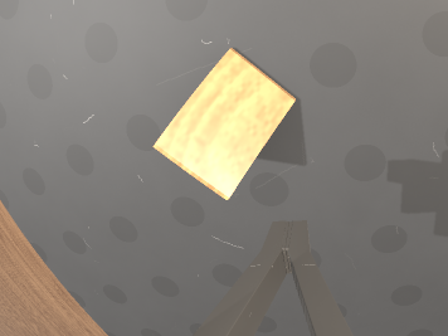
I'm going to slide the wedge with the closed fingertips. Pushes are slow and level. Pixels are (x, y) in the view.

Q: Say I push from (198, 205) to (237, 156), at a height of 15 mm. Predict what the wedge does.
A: It slides, and turns counterclockwise by about 30° (seen from above).
